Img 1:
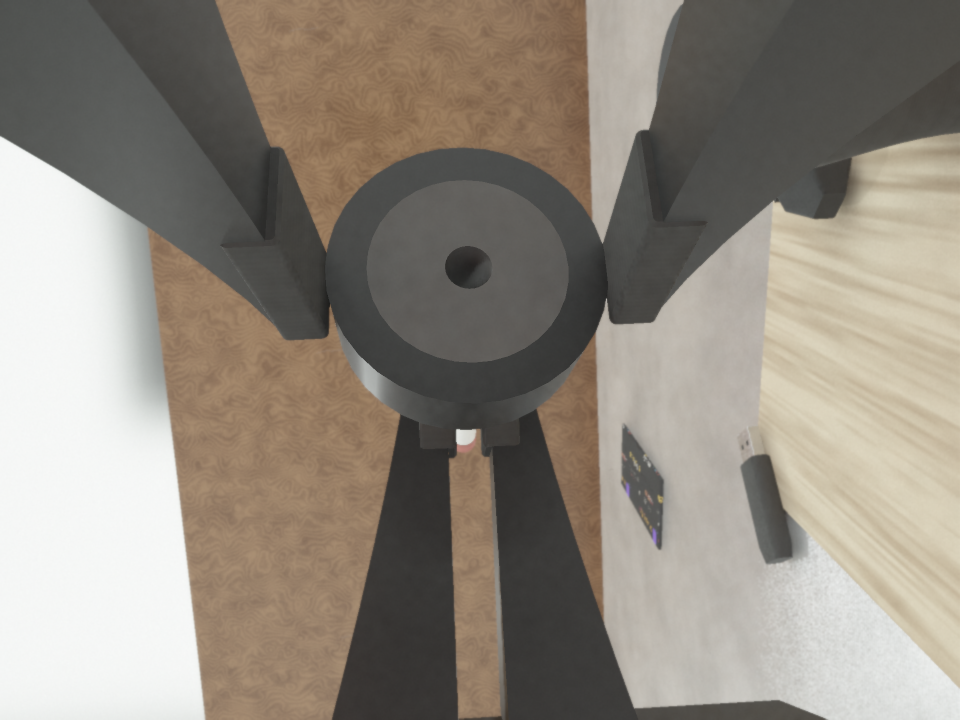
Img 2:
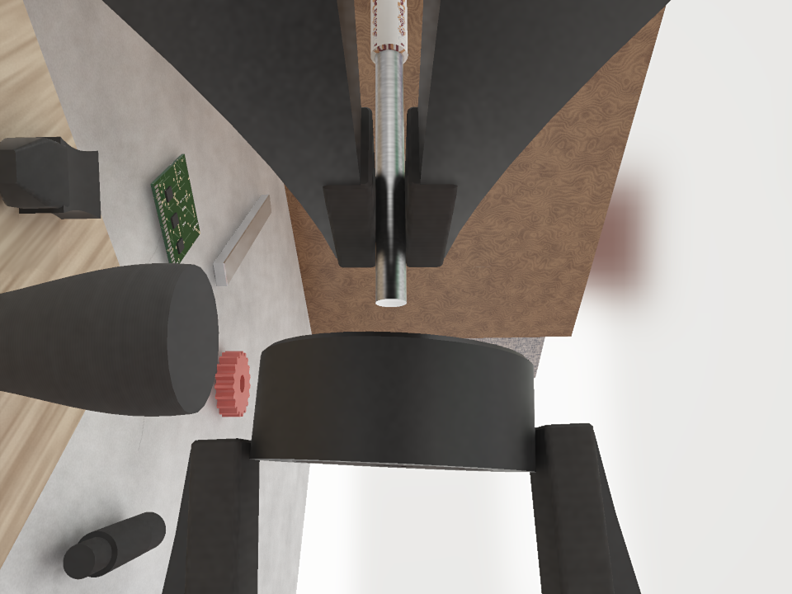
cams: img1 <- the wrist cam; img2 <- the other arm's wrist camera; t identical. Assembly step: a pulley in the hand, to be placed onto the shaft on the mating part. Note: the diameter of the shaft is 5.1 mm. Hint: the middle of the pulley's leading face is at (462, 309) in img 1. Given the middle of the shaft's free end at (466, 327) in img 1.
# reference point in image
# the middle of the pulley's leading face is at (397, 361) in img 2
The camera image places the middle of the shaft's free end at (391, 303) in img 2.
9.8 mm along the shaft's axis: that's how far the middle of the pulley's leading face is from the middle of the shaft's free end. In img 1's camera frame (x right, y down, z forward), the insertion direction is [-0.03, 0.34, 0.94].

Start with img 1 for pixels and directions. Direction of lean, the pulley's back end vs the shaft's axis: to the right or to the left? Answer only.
right
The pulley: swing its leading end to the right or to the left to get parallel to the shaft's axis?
right
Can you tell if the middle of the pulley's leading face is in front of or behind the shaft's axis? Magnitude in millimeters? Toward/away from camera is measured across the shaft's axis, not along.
in front, 1.0 mm
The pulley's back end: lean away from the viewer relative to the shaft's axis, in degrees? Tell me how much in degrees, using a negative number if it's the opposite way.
0
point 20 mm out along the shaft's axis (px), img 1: (467, 277)
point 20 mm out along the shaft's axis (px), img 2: (392, 427)
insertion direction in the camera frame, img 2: [-0.01, -0.96, 0.27]
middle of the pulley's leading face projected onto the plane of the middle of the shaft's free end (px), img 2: (396, 301)
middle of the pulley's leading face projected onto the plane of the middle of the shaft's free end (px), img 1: (461, 332)
